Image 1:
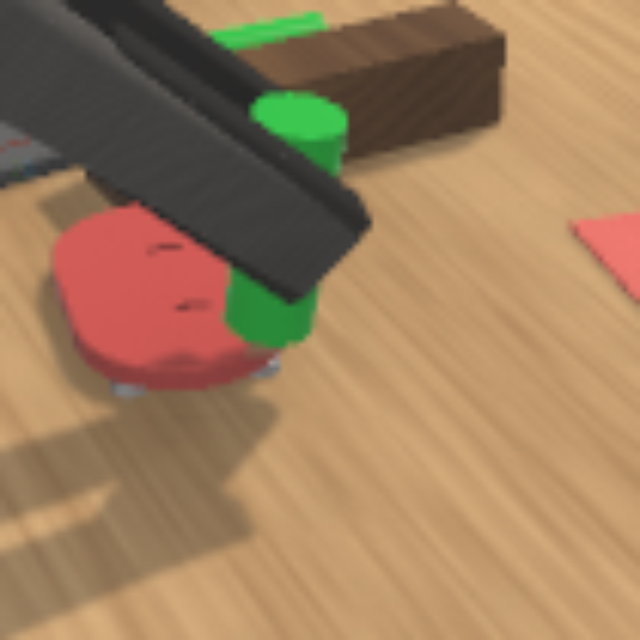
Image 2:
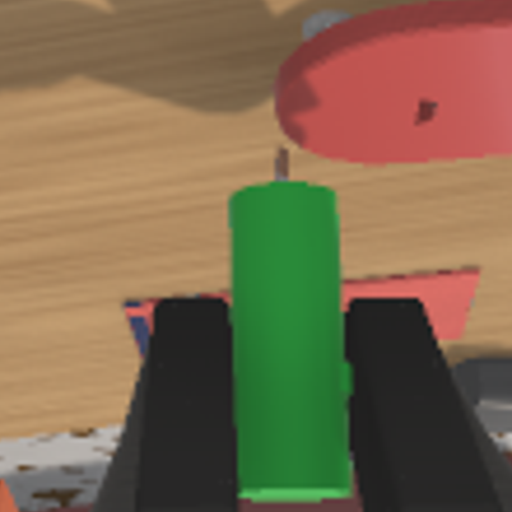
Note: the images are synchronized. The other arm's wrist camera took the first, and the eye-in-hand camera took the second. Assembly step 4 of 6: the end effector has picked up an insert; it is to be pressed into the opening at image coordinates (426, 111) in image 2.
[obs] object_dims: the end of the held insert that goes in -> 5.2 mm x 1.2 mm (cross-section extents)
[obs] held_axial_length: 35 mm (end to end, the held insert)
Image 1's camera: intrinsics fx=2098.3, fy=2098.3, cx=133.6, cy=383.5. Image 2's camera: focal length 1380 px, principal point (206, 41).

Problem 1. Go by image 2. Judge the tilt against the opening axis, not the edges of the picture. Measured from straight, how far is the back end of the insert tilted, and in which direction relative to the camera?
6°, away from the camera

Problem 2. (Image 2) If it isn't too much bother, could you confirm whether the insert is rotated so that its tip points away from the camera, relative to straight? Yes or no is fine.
No

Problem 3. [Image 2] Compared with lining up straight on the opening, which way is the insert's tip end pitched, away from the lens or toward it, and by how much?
Toward the lens, 6°

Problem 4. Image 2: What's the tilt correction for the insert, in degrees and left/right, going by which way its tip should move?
5° left

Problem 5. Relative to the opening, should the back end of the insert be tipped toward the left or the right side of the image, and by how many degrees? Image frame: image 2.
Toward the right side, 5 degrees

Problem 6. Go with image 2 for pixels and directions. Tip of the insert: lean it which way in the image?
Left

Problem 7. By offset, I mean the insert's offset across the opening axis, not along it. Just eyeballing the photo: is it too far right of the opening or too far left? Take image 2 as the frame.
It's too far left.

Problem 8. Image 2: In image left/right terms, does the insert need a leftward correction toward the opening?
No

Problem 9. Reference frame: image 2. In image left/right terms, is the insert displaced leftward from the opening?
Yes

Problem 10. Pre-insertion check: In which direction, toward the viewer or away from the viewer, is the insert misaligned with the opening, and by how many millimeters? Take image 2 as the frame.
Away from the viewer, 4.2 mm

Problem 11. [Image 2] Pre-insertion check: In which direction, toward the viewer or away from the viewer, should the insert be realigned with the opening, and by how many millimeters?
Toward the viewer, 4.2 mm
